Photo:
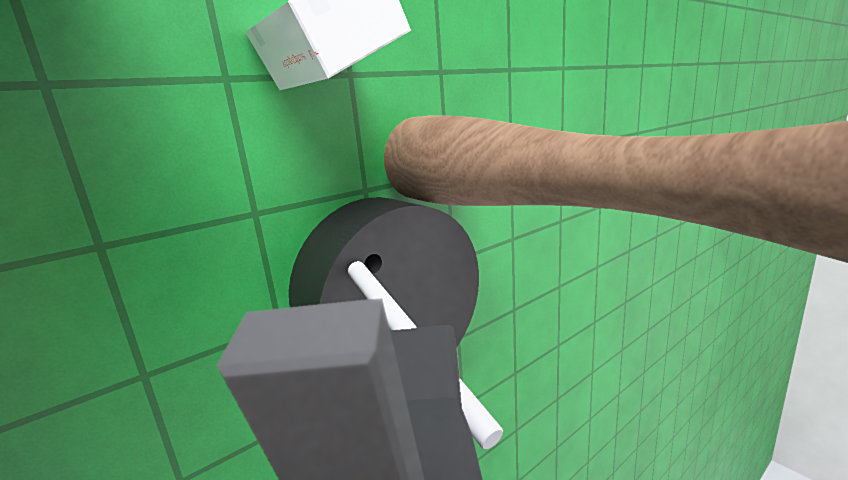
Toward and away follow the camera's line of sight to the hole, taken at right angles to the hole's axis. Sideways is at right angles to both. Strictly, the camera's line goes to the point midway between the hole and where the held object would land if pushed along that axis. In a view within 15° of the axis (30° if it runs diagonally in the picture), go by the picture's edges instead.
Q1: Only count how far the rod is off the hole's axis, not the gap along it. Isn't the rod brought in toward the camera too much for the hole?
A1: Yes
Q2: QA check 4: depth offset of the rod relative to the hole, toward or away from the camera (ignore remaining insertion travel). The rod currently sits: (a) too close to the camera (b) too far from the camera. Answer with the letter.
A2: a
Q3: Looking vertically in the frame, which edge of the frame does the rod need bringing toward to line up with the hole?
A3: The top edge
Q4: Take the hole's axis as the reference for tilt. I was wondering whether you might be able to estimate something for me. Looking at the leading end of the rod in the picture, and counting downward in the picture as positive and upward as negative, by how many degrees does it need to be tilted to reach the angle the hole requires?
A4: +15°
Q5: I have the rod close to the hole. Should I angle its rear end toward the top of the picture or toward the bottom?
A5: Top
